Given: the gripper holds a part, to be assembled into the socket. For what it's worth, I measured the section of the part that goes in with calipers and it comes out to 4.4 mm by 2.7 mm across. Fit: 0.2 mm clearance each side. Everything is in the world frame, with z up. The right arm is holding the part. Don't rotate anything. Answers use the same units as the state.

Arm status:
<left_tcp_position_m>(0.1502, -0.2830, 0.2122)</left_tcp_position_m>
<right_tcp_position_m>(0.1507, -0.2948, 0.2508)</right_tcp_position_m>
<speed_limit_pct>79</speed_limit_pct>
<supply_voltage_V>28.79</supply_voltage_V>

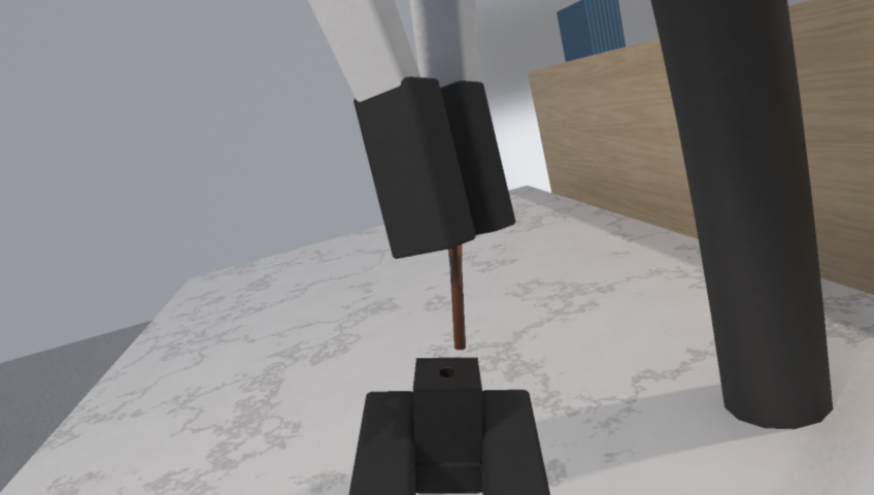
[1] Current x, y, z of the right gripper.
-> (0.1507, -0.2948, 0.2508)
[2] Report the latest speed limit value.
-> 79%
